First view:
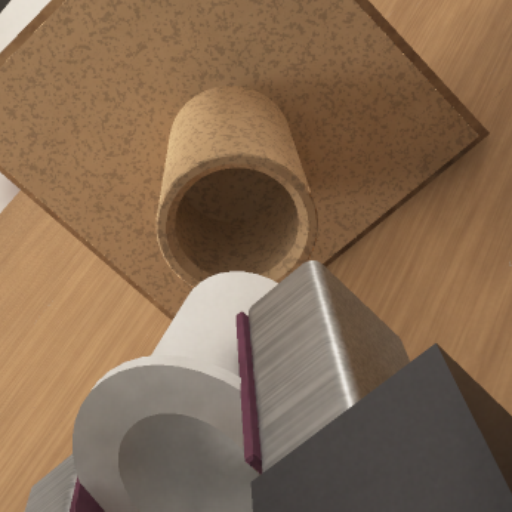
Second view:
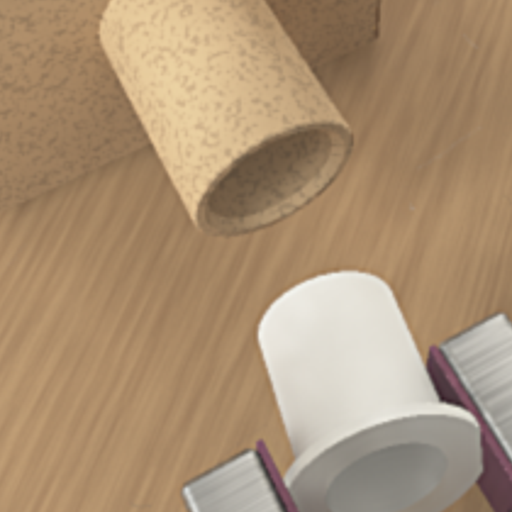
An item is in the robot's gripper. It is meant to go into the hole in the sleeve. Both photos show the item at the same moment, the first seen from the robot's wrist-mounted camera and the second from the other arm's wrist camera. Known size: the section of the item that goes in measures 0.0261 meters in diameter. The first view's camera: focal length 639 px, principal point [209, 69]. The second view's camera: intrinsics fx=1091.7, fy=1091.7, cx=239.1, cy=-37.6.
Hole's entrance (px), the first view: [237, 229]
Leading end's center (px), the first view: [248, 337]
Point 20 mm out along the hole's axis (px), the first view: [241, 283]
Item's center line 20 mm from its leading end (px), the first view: [214, 417]
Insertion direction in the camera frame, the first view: [0.00, -0.27, 0.96]
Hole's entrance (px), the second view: [276, 181]
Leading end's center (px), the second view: [326, 320]
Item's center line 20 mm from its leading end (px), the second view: [362, 416]
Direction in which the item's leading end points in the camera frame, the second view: [-0.24, -0.56, 0.80]
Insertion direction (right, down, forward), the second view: [-0.45, -0.67, 0.59]
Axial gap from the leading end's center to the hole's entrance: 27.0 mm
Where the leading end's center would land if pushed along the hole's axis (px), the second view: [259, 202]
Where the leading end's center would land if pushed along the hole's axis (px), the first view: [240, 255]
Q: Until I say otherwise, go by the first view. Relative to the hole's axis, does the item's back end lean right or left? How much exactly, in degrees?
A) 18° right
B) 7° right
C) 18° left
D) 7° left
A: C
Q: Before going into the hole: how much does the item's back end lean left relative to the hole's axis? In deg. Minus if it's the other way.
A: 18
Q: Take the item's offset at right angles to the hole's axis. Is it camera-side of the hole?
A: No.
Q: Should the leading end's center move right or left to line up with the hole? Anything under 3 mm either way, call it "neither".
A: neither
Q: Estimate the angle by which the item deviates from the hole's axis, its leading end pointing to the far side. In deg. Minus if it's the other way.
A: 4
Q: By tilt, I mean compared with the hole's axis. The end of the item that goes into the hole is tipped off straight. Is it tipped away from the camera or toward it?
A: away
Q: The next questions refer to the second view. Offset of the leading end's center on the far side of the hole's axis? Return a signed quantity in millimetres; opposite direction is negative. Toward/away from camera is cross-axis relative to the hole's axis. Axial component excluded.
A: 4.4
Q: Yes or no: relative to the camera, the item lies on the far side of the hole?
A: Yes
